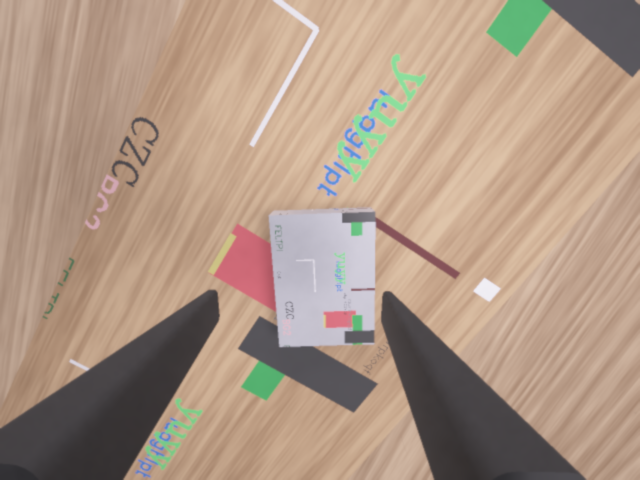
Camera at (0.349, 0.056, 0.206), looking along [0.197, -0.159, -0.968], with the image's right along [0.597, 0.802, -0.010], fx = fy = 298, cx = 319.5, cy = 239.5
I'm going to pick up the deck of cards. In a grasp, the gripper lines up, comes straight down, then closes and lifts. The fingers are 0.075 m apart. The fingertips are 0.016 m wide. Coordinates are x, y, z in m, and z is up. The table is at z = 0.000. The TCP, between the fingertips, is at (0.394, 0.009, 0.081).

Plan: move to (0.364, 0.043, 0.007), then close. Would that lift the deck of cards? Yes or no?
No

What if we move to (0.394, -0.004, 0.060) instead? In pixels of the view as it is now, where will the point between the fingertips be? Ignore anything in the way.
(283, 300)

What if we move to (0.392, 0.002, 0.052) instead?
(291, 285)
